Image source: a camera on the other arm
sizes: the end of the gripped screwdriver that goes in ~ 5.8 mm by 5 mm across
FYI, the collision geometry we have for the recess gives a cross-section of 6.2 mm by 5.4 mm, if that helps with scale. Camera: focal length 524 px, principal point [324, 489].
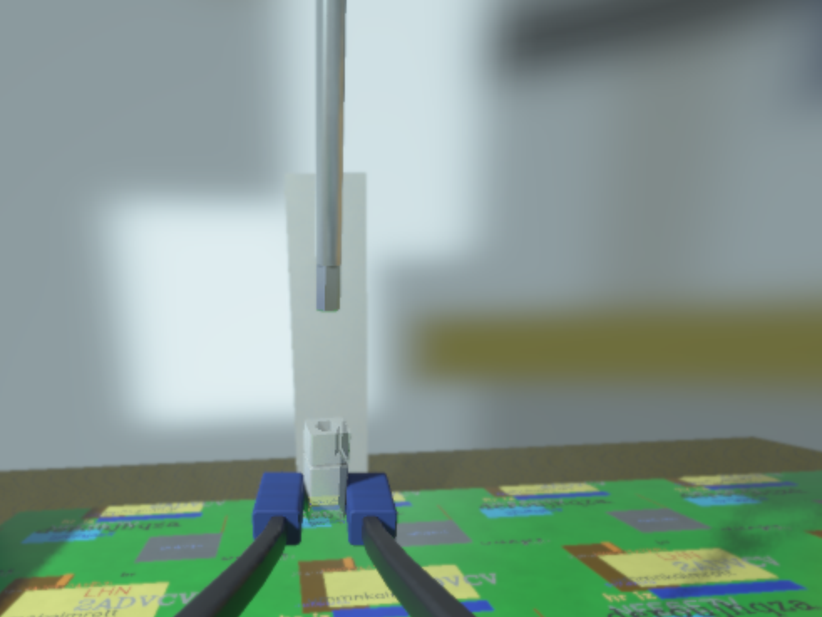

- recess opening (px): [327, 425]
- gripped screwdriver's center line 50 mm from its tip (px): [330, 40]
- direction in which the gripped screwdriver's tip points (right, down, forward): [-0.01, 0.89, 0.45]
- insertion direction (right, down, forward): [-0.03, 0.84, 0.54]
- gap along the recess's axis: 23.2 mm
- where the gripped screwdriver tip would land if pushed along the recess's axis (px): [325, 401]
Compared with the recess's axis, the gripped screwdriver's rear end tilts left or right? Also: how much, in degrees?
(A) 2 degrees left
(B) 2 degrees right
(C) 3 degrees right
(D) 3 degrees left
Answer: A
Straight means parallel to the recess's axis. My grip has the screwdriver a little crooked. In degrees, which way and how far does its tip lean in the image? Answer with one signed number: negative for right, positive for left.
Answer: -2°
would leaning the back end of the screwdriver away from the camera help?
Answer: no
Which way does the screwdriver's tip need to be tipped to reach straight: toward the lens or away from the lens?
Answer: Away from the lens, by 6°.
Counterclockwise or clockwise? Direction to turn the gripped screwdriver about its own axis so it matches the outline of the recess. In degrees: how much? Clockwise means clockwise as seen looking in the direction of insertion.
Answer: Hard to tell from this view: somewhere between 22 degrees clockwise and 11 degrees counterclockwise. I'd look again from closer, or from another side.
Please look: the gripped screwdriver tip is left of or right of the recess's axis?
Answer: left
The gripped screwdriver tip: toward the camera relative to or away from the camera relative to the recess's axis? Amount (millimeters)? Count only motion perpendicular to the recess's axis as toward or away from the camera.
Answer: away, 14.4 mm
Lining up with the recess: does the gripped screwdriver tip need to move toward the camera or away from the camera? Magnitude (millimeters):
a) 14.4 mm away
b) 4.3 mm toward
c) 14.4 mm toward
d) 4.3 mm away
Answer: c
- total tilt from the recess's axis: 6 degrees
